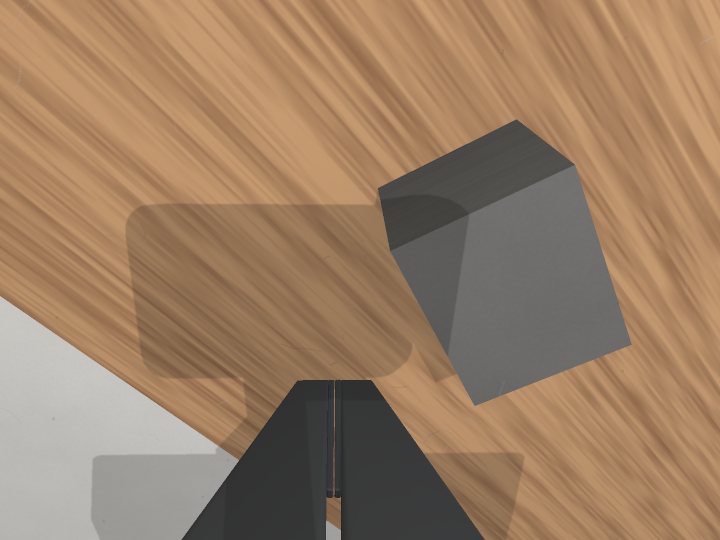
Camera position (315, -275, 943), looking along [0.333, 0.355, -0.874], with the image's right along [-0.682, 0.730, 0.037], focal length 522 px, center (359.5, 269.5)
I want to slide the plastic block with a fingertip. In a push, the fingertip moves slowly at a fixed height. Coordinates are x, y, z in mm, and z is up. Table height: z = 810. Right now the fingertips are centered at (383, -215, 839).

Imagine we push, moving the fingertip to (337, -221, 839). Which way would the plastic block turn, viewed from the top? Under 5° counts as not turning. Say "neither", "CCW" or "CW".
CW

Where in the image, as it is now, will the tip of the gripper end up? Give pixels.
(450, 251)
